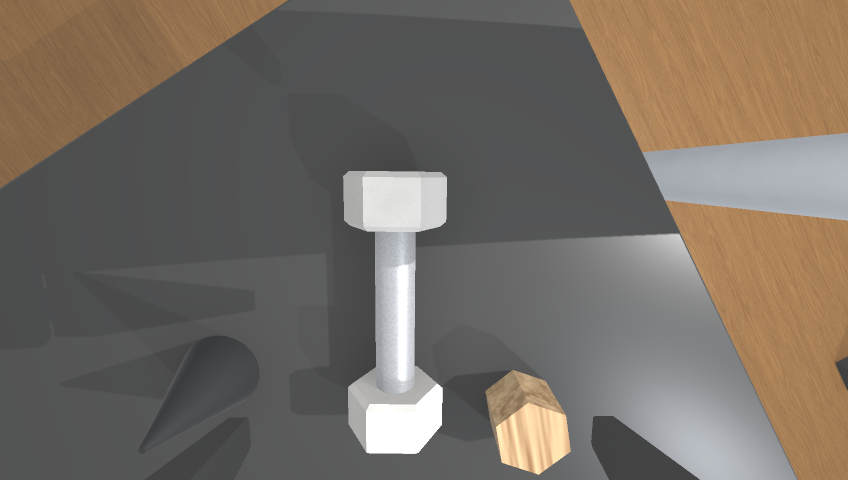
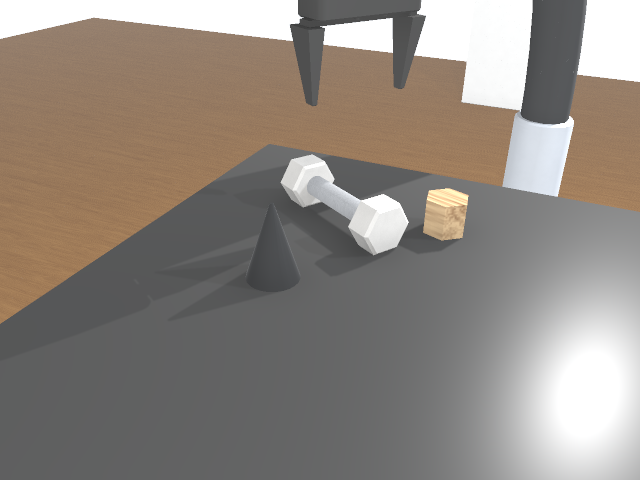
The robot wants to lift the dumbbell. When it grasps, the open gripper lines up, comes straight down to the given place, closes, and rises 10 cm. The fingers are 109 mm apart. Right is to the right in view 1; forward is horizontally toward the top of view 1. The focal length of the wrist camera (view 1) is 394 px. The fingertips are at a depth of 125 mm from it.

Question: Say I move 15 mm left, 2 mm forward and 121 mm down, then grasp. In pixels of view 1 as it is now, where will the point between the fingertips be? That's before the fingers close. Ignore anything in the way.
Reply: (397, 302)

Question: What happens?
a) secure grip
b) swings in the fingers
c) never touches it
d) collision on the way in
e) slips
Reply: a
